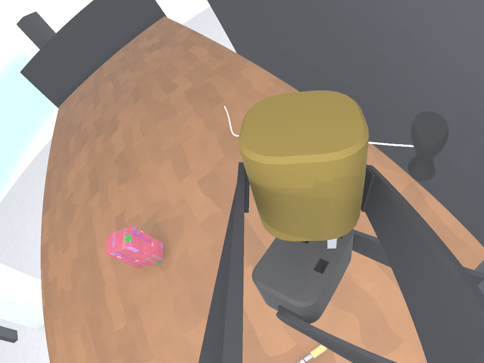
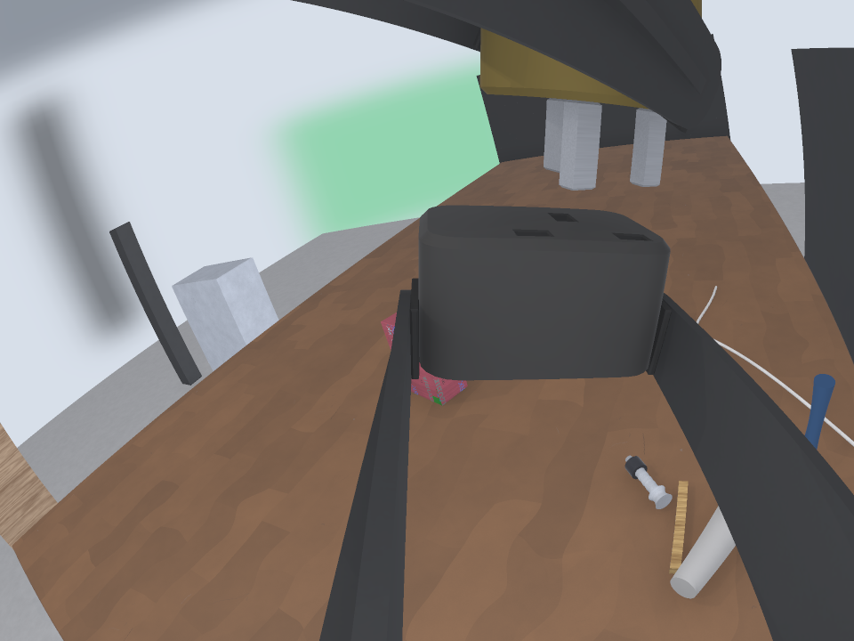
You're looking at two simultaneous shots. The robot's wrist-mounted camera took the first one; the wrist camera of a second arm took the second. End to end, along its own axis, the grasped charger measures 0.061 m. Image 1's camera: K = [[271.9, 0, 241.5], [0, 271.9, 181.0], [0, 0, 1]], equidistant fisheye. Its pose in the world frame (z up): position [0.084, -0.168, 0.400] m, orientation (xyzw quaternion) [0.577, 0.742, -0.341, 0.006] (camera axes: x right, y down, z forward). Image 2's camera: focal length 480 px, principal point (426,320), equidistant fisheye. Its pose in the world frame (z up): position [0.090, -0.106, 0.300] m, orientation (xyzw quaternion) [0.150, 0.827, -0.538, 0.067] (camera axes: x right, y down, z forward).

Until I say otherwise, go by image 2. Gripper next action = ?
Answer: Tilt the grasped charger's tail end 3° away from the camera, pivoting on its tip. Turn it 27° clockwise, as seen from its tail end. Shift the grasped charger 1.7 mm left and 2.9 mm toward the camera. Then slide it straight in.
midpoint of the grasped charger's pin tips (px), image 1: (311,224)
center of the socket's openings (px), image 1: (314,241)
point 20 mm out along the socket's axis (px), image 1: (311,218)
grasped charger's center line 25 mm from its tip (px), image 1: (309,190)
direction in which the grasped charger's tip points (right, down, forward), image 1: [0.23, 0.70, 0.68]
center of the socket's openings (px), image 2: (571,224)
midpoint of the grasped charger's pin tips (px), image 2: (582,177)
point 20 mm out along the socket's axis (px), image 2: (577,135)
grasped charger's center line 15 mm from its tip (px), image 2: (587,111)
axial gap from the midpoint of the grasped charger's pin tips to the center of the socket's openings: 10.4 mm
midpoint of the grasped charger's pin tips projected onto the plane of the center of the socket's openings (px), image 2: (578,222)
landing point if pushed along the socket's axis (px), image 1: (313,236)
